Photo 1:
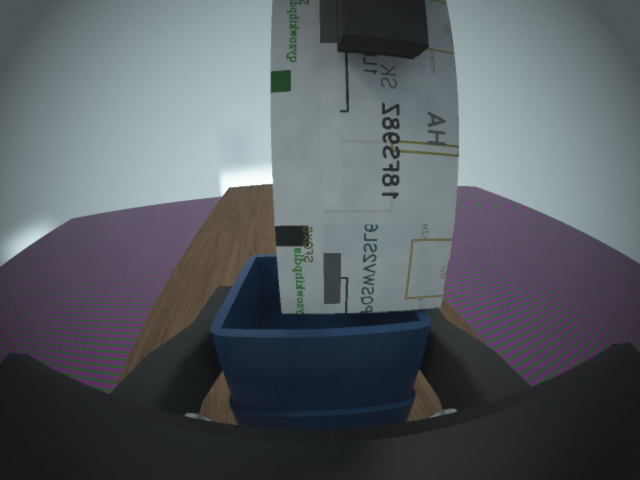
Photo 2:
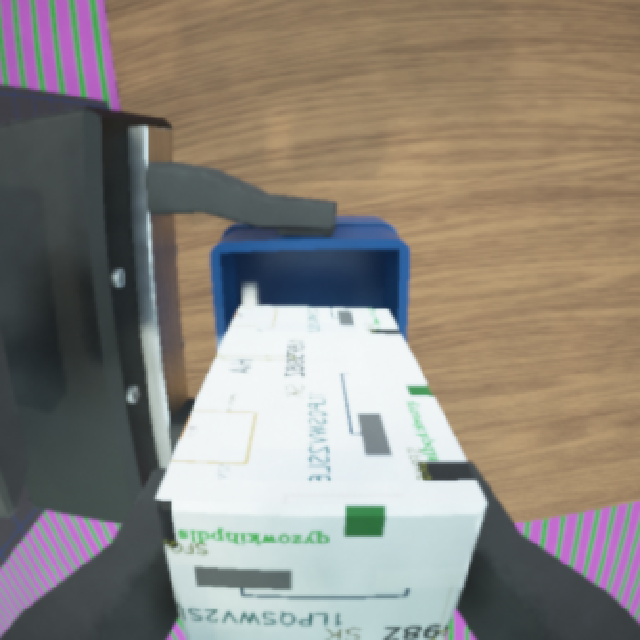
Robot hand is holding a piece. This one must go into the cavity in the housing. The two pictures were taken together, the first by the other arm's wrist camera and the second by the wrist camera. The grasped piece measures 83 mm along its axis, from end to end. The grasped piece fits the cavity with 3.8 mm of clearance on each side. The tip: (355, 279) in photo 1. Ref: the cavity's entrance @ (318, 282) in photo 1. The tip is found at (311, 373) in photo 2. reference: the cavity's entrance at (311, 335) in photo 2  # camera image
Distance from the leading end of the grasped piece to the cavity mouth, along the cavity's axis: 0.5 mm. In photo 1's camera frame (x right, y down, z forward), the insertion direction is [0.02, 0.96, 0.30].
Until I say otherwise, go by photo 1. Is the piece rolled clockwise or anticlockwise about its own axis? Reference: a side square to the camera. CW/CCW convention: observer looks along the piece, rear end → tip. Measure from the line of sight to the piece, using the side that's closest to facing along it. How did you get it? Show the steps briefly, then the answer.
Across its tip, its midline runs from (293, 280) to (413, 277)
Square to the camera, that would run from (295, 277) to (415, 281)
So it's rolled about 8° anticlockwise
Answer: Anticlockwise

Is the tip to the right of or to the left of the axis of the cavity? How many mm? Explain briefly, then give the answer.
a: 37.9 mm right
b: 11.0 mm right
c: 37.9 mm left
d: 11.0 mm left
Tip at (355, 279), cavity at (318, 282)
Gap along the axis ≈ 0.5 mm
Pushed straight in, it lands at (355, 281)
Its miss has a component of 36.9 px to the right
Scale that way ≈ 3.35 px/mm
Offset = 36.9 / 3.35 = 11.0 mm
Answer: b

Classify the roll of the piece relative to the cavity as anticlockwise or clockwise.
Clockwise

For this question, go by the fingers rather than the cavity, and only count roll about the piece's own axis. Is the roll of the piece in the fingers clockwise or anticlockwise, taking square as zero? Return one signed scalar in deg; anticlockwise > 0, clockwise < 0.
-3
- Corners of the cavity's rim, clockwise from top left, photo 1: (256, 256), (375, 253), (421, 320), (220, 328)
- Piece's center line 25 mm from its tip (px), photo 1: (357, 195)
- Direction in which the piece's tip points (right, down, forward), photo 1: [0.02, 0.96, 0.30]
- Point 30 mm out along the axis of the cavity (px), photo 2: (312, 381)
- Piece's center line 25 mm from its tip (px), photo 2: (312, 416)
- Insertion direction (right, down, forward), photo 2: [-0.03, -0.40, 0.91]
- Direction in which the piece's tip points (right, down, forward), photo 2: [-0.03, -0.40, 0.91]
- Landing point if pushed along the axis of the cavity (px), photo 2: (311, 373)
